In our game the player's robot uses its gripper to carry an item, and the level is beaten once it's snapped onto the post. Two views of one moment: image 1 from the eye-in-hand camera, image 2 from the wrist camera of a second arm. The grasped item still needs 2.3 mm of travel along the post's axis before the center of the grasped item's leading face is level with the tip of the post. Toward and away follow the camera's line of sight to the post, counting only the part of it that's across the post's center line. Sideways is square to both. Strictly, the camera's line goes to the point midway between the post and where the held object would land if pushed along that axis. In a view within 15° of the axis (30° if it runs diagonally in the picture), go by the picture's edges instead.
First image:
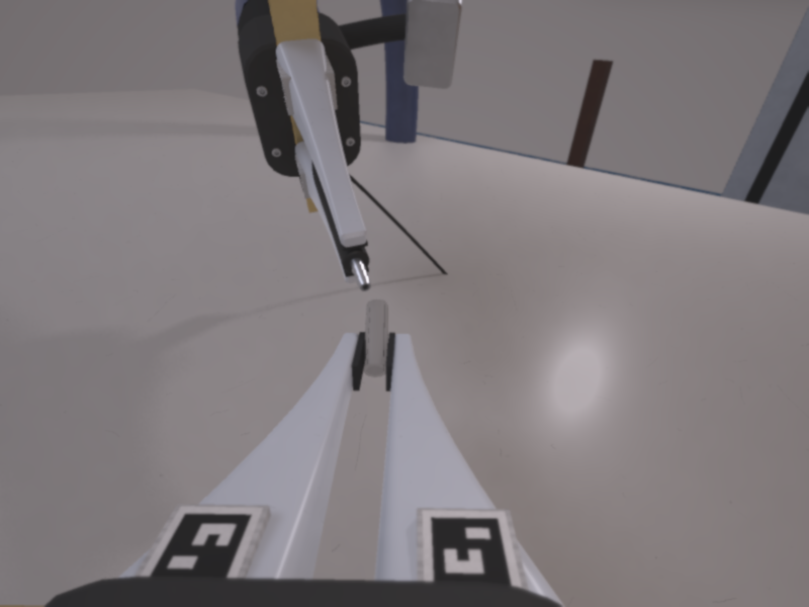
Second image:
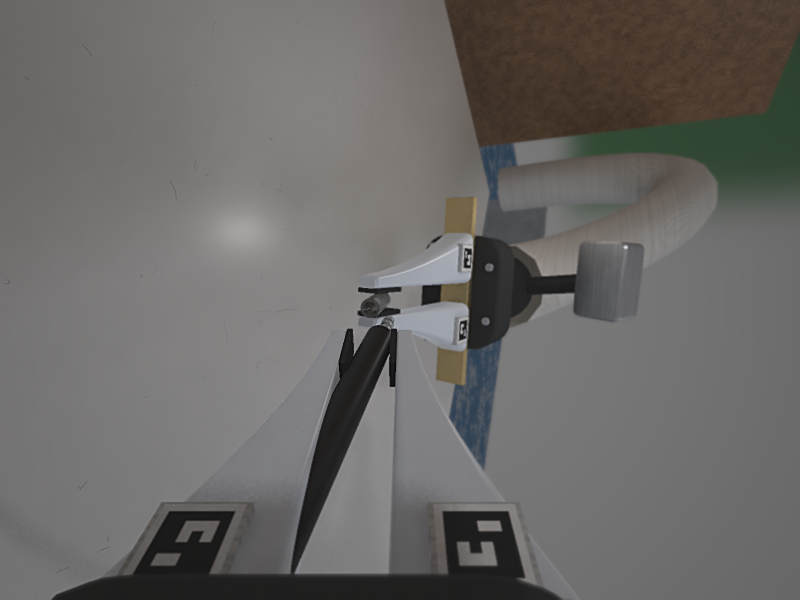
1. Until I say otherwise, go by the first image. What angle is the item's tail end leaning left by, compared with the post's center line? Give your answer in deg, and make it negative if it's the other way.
17.2

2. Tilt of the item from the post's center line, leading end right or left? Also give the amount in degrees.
Right, 17.2°

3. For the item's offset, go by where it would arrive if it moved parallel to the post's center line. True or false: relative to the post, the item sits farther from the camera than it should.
True

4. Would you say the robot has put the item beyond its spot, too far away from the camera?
Yes

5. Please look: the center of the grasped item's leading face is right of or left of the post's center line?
Right

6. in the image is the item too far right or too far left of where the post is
too far right

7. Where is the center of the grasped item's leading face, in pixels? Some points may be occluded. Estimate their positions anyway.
(377, 306)

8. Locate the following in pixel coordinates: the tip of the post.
(365, 287)

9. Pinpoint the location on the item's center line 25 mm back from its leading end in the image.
(375, 361)

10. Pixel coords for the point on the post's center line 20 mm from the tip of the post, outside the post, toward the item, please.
(380, 325)

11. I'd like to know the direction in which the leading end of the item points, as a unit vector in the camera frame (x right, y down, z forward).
[-0.02, -0.75, 0.66]

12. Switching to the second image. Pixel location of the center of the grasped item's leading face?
(370, 308)

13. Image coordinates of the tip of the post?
(389, 320)

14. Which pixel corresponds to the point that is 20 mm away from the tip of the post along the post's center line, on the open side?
(399, 299)

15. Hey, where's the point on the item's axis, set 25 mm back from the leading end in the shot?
(380, 300)

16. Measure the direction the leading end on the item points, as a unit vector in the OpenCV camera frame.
[-0.12, 0.14, -0.98]

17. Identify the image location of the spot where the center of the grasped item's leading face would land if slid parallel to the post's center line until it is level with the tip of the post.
(368, 310)

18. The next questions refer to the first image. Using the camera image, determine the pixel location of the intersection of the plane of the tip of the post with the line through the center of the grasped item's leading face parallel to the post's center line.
(375, 301)
